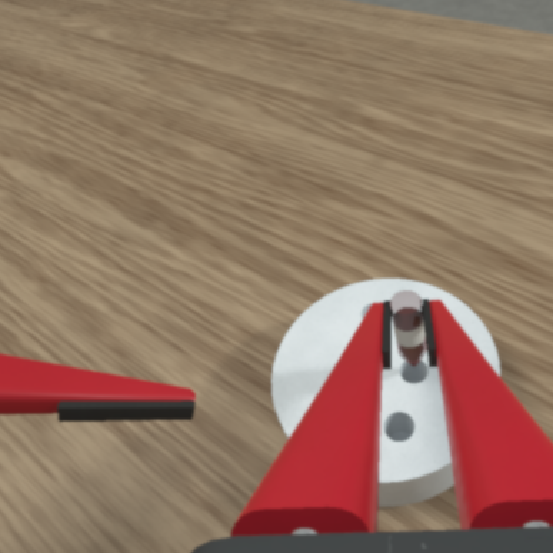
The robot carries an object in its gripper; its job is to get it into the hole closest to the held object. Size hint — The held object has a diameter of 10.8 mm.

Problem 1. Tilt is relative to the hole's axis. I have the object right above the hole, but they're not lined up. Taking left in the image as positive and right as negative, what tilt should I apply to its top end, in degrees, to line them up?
-3°
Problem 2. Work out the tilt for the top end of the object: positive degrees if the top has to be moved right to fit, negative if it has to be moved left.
+3°
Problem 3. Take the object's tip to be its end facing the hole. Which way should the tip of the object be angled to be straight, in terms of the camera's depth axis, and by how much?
Away from the camera, 2°
